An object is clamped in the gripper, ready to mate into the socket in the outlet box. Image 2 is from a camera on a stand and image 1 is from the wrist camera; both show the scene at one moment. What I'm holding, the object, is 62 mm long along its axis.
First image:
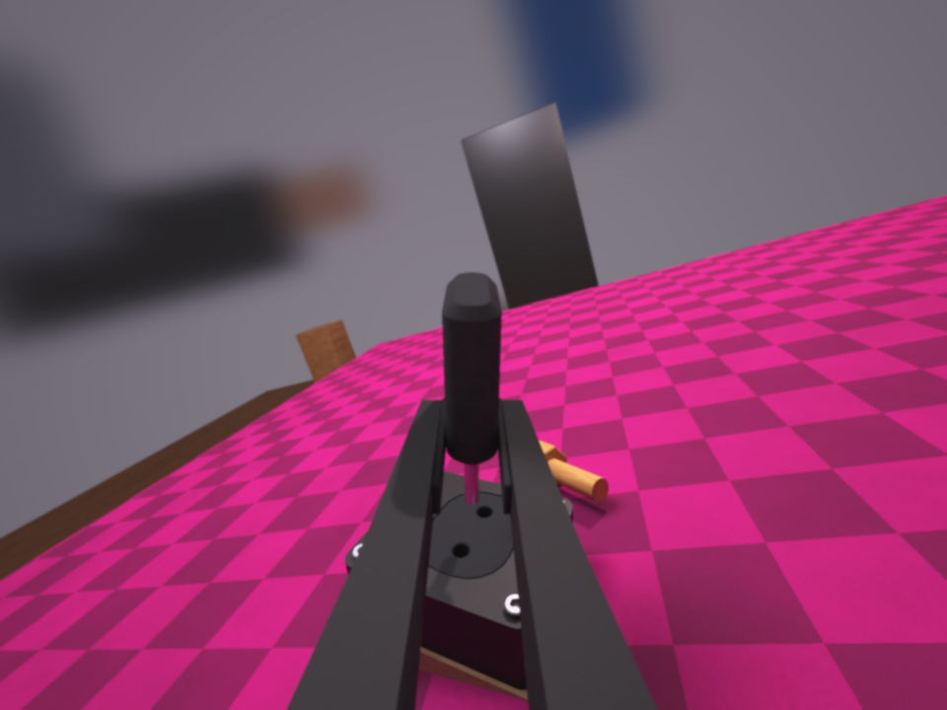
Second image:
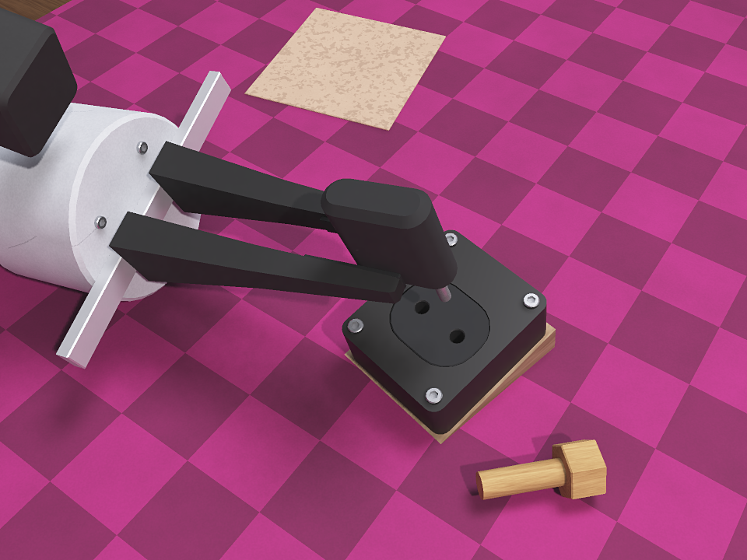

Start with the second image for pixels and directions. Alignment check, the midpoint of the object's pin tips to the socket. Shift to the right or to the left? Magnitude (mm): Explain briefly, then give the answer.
Tip at (421, 292), socket at (439, 321)
Gap along the axis ≈ 23.4 mm
Pushed straight in, it lands at (428, 322)
Its miss has a component of 10.6 px to the left
Scale that way ≈ 2.59 px/mm
Offset = 10.6 / 2.59 = 4.1 mm
=> 4.1 mm right

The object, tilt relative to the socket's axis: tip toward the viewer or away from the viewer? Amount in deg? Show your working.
If it were straight, the object would be seen about 31° from end-on
It's seen about 30° from end-on
Its rear end leans 31 - 30 = 1° toward the viewer, so its tip points away from the viewer
=> 1° away

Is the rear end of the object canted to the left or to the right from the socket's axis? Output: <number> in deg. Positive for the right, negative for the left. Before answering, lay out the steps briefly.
Tip at (421, 292)
50 mm back along its center line: (383, 219)
If it were straight, that would be at (401, 210)
The difference has a component of 19.8 px to the left
At about 3.24 px/mm, that's 19.8 / 3.24 = 6.1 mm
Its rear end leans asin(6.1 / 50) = 7° that way, so its tip points to the right
=> -7

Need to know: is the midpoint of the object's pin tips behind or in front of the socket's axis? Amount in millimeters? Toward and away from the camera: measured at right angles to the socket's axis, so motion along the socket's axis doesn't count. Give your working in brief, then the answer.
The second image: tip at (421, 292), socket at (439, 321)
The first image: tip at (471, 478), socket at (473, 529)
Let g be the gap along the axis, d the offset away from the second image's camera, and s the offset to the right in the second image
s ≈ -4.1 mm
In the second image it looks 11.7 mm out along the axis: 0.48 g + 0.88 d + 0.01 s = 11.7
In the first image it looks 14.7 mm out along the axis: 0.74 g - 0.3 d + 0.6 s = 14.7
Solving: g = 23.4 mm, d = 0.6 mm
=> 0.6 mm behind

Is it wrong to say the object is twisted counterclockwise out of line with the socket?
No

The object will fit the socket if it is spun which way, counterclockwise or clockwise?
clockwise
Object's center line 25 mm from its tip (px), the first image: (471, 411)
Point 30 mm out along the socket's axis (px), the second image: (430, 281)
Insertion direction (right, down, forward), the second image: [0.17, 0.51, 0.84]
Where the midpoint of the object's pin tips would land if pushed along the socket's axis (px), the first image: (477, 537)

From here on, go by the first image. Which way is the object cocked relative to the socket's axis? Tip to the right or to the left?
Left

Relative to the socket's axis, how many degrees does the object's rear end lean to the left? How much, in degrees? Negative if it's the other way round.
-5
